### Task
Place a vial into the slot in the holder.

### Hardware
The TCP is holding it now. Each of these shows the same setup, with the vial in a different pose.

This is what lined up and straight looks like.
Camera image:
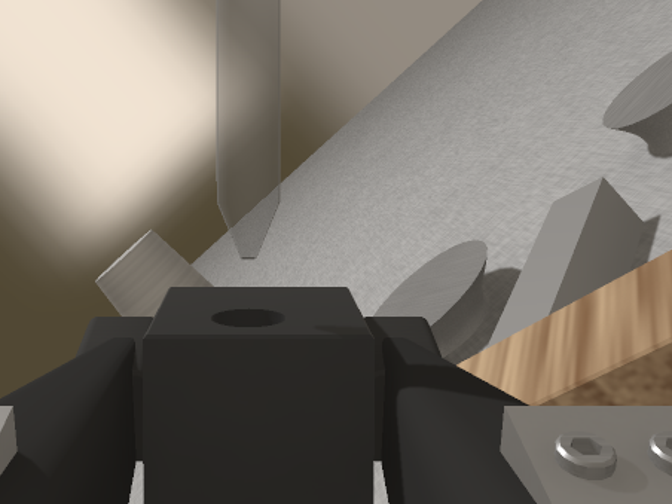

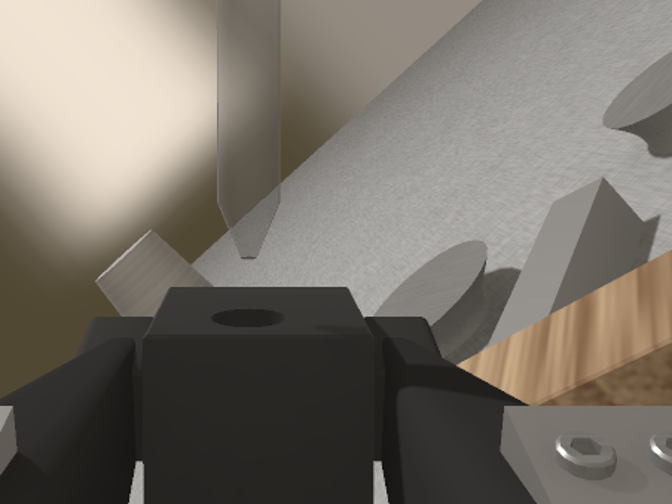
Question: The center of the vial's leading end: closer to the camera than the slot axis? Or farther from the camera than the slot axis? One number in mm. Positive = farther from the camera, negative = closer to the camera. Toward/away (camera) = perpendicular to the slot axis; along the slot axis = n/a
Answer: 0.0
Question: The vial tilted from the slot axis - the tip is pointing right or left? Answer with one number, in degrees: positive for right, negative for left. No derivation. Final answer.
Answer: 0
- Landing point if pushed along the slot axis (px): [248, 317]

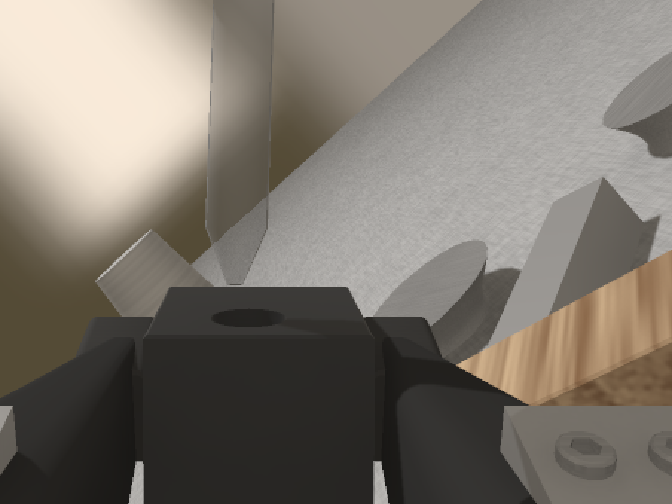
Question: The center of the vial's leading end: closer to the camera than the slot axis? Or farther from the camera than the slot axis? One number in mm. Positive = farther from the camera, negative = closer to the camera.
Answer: 1.2
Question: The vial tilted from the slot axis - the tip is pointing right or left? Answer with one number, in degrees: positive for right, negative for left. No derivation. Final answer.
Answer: -2
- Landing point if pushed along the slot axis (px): [234, 315]

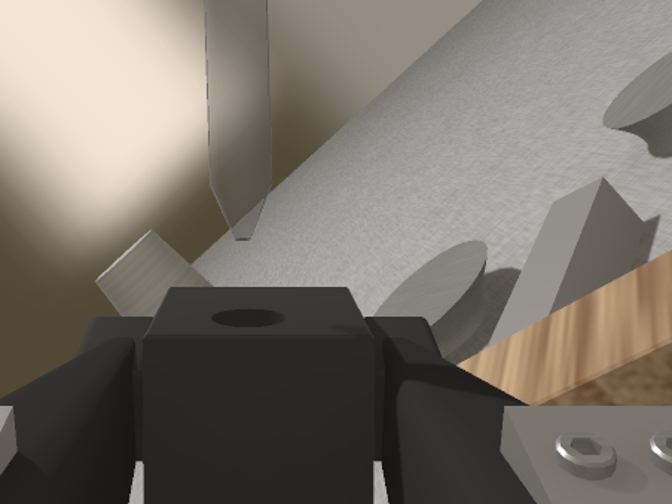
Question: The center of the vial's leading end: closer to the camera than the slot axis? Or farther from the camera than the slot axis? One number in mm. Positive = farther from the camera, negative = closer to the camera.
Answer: 1.8
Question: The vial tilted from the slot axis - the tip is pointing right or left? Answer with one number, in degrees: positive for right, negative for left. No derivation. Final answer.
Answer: 2
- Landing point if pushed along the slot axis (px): [242, 314]

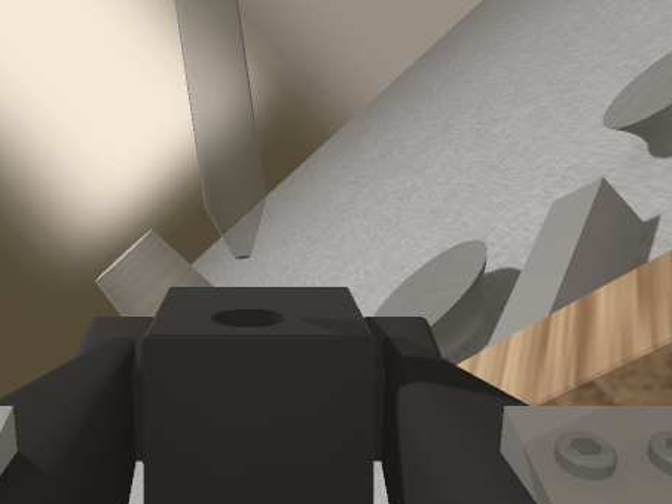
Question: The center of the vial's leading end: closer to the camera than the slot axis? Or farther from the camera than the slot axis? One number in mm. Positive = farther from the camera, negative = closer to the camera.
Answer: 3.6
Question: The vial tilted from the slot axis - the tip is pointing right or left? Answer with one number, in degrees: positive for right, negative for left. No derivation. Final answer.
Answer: 8
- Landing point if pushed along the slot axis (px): [243, 311]
